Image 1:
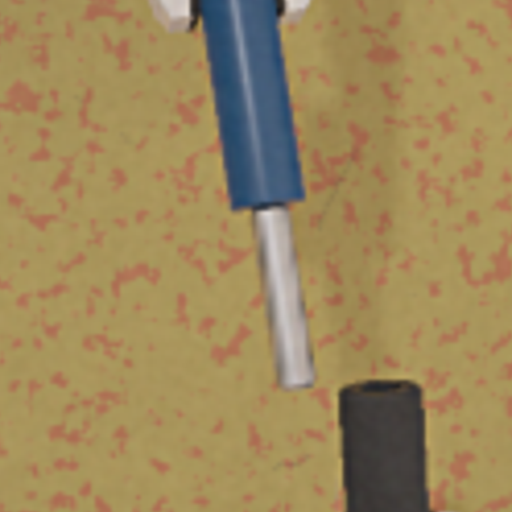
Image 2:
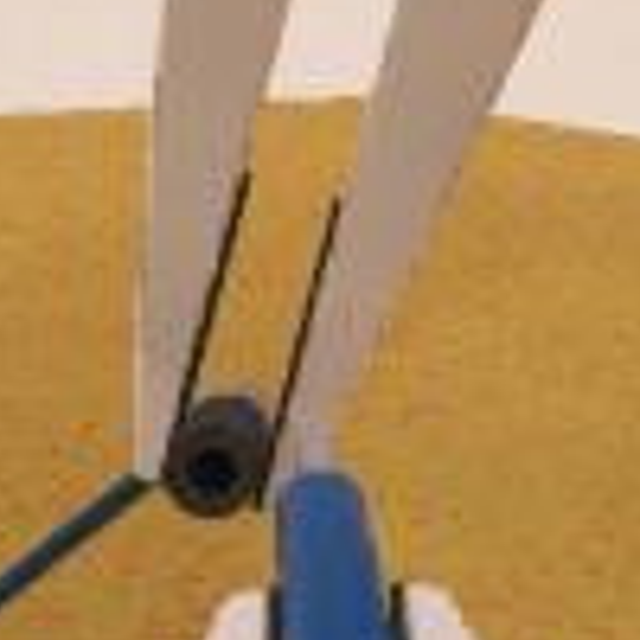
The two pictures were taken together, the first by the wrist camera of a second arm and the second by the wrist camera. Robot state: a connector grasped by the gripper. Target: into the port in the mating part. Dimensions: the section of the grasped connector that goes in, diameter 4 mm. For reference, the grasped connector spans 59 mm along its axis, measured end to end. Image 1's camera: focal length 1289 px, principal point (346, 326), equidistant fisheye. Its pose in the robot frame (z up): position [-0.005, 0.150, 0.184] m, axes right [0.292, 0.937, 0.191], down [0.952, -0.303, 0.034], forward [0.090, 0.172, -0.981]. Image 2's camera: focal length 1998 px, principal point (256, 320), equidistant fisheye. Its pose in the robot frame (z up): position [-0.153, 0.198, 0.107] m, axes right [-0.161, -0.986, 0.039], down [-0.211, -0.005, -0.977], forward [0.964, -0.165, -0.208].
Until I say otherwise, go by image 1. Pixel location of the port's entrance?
(380, 387)
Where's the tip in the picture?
(297, 389)
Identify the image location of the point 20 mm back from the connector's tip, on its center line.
(265, 185)
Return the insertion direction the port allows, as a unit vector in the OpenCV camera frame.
[0.06, 0.98, 0.16]
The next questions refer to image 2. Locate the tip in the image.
(313, 442)
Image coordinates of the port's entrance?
(210, 472)
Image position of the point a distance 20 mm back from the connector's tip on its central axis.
(322, 522)
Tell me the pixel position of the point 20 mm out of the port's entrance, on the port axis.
(192, 514)
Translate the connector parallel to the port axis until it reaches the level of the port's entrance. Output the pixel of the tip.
(313, 439)
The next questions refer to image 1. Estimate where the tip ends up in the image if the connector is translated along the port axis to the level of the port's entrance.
(298, 403)
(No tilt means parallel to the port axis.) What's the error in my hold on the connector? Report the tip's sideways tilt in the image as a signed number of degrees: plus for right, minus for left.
5°
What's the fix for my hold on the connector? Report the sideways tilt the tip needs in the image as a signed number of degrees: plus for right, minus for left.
-5°
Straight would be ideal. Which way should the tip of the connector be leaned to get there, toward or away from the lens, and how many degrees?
Away from the lens, 8°
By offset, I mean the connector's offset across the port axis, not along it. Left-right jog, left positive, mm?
-8.1 mm
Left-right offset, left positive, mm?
8.1 mm
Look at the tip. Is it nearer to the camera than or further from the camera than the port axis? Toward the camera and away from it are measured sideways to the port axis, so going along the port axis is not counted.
Nearer
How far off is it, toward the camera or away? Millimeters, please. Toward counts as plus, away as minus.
+4.9 mm
